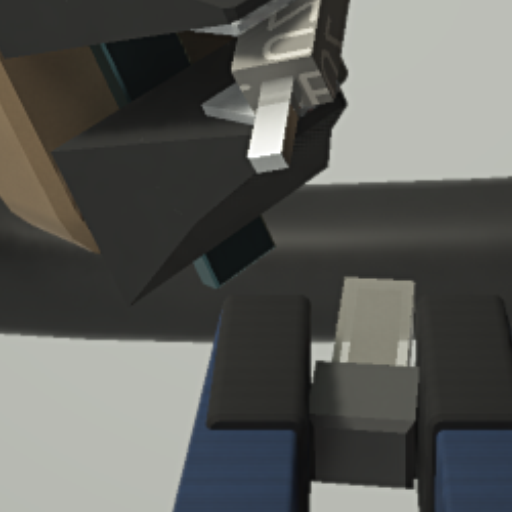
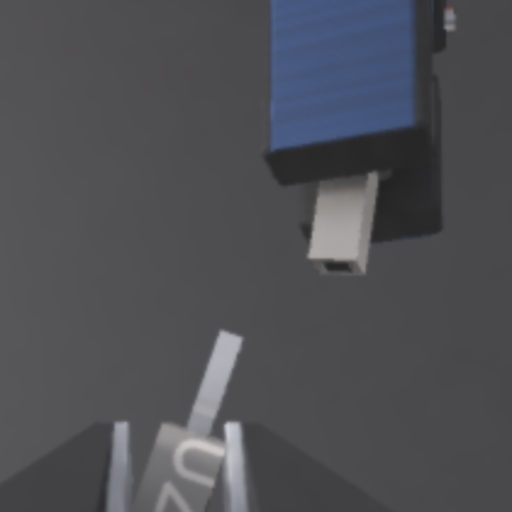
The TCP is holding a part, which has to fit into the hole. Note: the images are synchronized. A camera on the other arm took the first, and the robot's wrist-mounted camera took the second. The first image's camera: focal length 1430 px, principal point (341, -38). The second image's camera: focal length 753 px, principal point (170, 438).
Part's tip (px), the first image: (268, 162)
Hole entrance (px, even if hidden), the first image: (379, 301)
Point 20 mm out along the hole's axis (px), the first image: (392, 197)
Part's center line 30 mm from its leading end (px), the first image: (297, 4)
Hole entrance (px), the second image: (337, 267)
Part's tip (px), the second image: (232, 335)
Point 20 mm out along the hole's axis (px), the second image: (317, 403)
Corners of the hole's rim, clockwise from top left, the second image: (321, 261), (346, 262), (352, 272), (328, 271)
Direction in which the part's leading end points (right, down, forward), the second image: [0.33, -0.94, -0.06]
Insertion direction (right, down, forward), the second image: [0.15, -0.99, 0.02]
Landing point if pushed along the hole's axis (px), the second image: (247, 232)
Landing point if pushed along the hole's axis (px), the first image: (250, 232)
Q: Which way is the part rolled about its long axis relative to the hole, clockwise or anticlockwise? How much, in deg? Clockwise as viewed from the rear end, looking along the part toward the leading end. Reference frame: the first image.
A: Clockwise, 18 degrees
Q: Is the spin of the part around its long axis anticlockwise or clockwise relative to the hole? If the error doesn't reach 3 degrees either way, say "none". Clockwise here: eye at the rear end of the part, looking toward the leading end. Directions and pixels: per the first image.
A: Clockwise
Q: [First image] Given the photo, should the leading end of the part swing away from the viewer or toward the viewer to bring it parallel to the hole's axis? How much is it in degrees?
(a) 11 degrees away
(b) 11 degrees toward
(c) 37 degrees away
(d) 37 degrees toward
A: b
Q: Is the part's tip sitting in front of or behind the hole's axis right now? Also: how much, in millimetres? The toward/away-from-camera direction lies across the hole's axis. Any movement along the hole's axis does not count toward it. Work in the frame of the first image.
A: In front, 6.4 mm
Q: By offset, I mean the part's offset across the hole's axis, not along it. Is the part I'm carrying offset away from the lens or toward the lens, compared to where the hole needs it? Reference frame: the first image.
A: It's offset toward the lens.
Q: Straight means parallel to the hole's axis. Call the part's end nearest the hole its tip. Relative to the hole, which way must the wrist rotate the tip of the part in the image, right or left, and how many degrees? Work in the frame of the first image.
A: Left, 2 degrees
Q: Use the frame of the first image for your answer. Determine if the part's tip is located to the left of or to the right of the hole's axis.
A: Left
